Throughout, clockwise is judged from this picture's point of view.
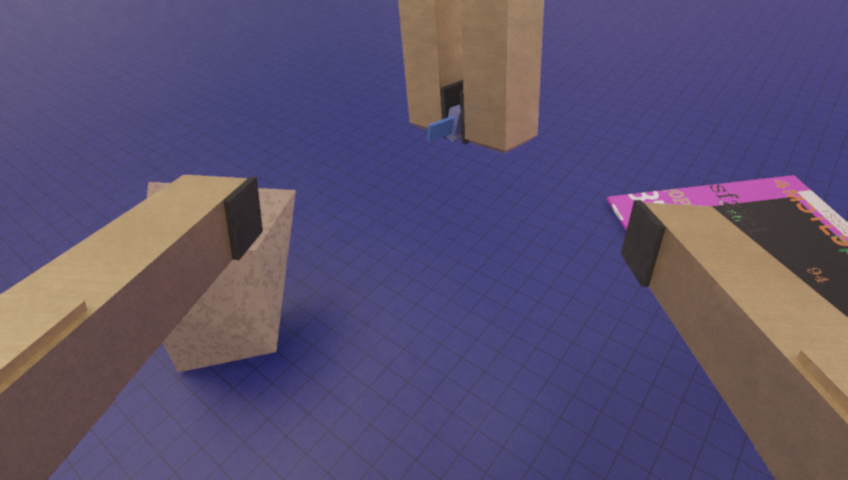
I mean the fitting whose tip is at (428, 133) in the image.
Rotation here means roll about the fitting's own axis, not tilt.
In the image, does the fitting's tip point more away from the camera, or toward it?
toward
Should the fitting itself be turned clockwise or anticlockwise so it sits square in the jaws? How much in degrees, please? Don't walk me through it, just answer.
anticlockwise, 16.4°
